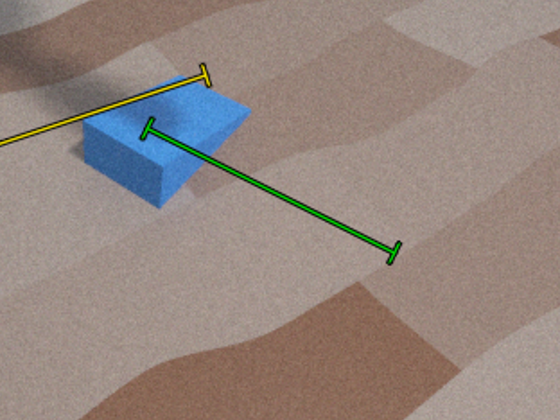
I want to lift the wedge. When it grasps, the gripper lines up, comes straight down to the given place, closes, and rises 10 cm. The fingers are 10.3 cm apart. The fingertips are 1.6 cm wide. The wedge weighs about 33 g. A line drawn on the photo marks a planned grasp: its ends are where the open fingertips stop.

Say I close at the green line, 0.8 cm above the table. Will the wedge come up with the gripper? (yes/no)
no
